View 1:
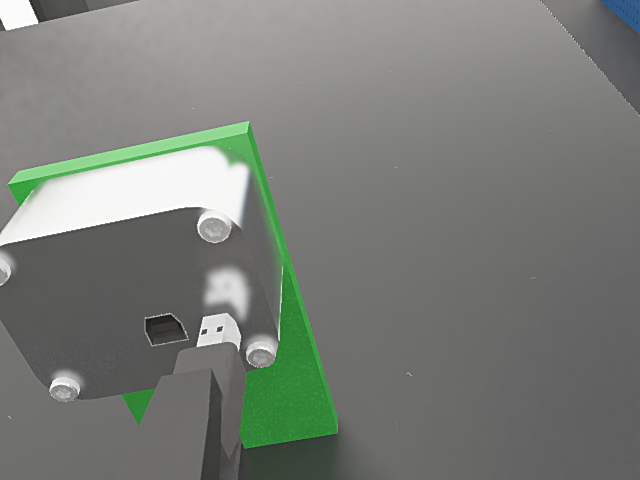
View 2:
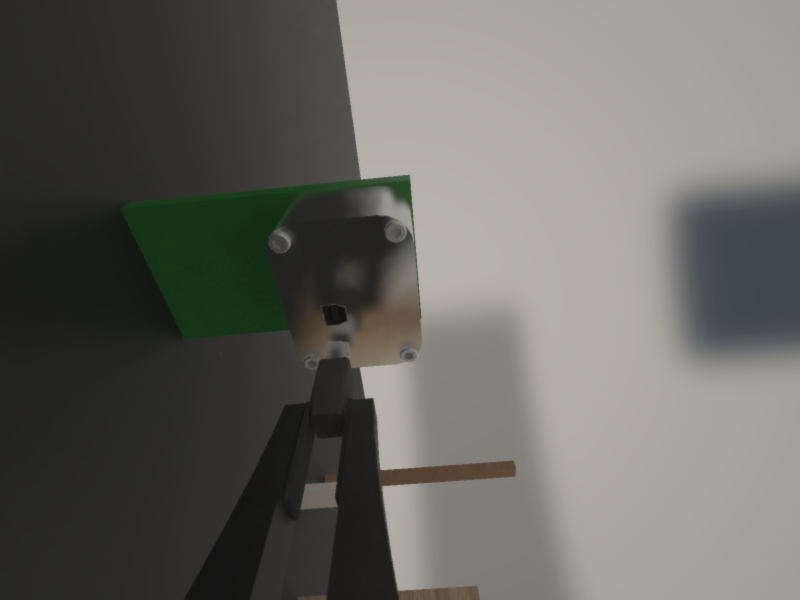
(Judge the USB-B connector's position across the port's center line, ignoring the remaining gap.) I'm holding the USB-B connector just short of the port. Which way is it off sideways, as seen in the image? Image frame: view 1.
Right.
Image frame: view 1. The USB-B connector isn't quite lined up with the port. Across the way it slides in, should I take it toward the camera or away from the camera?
away
